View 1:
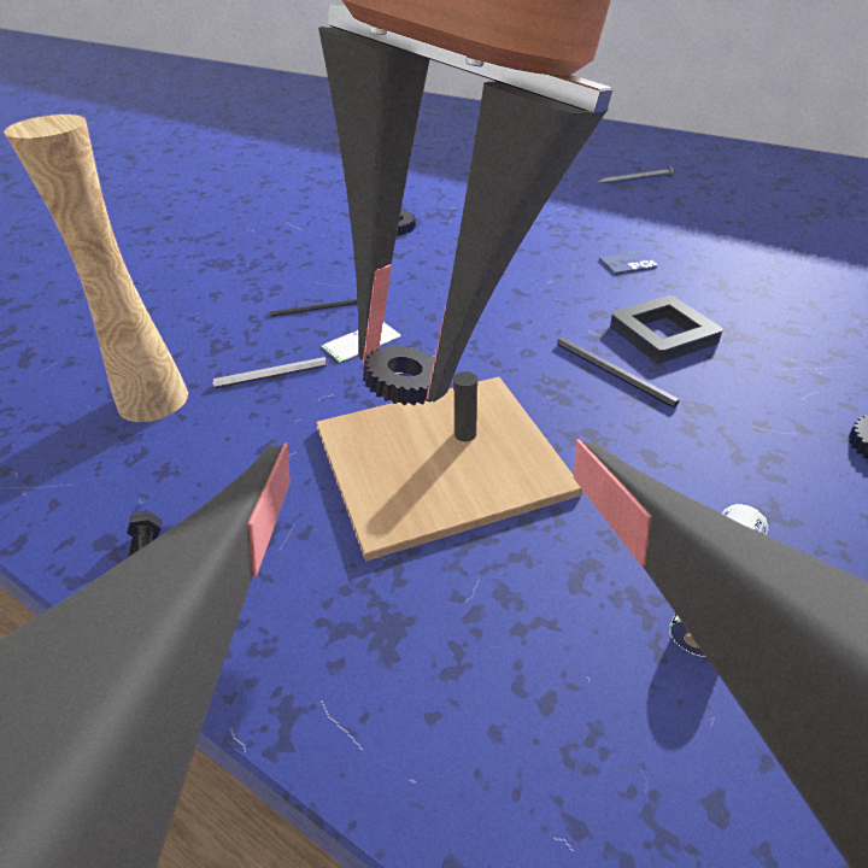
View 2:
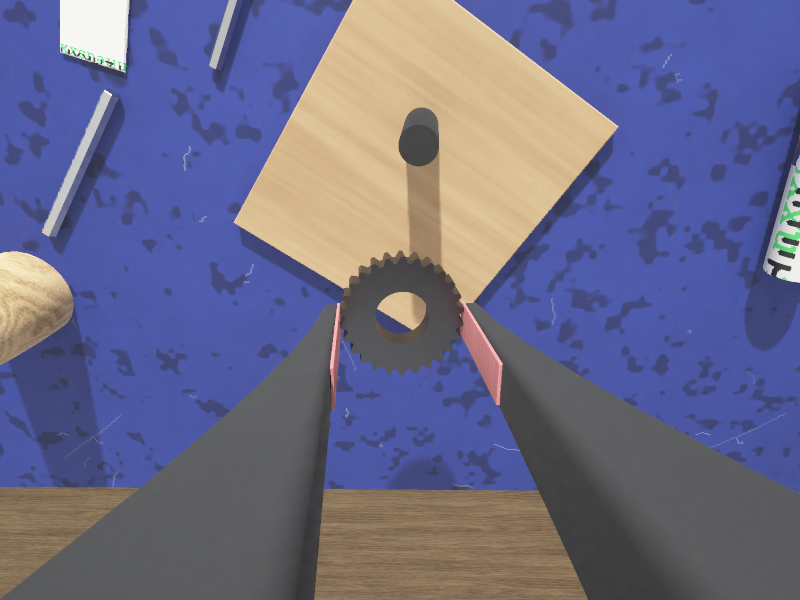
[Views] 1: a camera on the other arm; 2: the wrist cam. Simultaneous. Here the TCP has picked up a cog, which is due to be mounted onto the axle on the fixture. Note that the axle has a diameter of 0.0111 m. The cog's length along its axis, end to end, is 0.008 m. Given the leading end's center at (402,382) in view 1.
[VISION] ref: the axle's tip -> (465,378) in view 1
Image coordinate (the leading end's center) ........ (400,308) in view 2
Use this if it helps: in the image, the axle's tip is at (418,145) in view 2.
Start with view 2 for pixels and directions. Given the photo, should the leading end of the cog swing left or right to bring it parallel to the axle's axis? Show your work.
Leading end at (400,308)
10 mm back along its center line: (403,321)
If it were straight, that would be at (397,327)
The difference has a component of 4.4 px right
At about 3.94 px/mm, that's 4.4 / 3.94 = 1.1 mm
Its back end leans asin(1.1 / 10) = 6° that way, so its leading end points left
Answer: Right
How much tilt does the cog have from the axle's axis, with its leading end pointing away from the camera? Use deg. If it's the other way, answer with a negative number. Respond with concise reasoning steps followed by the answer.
Leading end at (400,308)
10 mm back along its center line: (403,321)
If it were straight, that would be at (397,327)
The difference has a component of 6.2 px towards the camera
At about 3.42 px/mm, that's 6.2 / 3.42 = 1.8 mm
Its back end leans asin(1.8 / 10) = 10° that way, so its leading end points away from the camera
Answer: 10
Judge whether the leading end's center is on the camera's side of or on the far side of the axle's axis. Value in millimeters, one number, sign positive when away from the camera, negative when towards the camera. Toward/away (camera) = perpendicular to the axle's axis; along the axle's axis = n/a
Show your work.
View 2: leading end at (400,308), axle at (418,145)
View 1: leading end at (402,382), axle at (465,378)
Let g be the gap along the axis, d the offset away from view 2's camera, and s the offset to the right in view 2
s ≈ 0.4 mm
In view 2 it looks 42.8 mm out along the axis: 0.19 g + 0.98 d - 0.01 s = 42.8
In view 1 it looks -1.3 mm out along the axis: 0.8 g - 0.45 d - 0.39 s = -1.3
Solving: g = 20.9 mm, d = 39.6 mm
Answer: 39.6
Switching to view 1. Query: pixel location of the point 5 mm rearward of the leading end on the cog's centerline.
(404,371)
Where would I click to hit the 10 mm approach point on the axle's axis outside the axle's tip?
(465,360)
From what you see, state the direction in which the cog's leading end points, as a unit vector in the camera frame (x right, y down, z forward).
[-0.17, 0.78, 0.60]
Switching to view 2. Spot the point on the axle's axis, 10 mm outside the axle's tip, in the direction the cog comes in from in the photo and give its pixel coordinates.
(417,153)
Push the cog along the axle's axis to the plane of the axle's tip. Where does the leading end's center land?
(404,277)
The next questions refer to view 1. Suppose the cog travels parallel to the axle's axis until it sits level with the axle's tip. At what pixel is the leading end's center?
(405,421)
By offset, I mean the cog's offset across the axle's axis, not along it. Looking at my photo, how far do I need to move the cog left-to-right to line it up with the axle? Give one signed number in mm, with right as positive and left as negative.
+27.1 mm
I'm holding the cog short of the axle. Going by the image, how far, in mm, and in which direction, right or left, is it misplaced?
27.1 mm, left
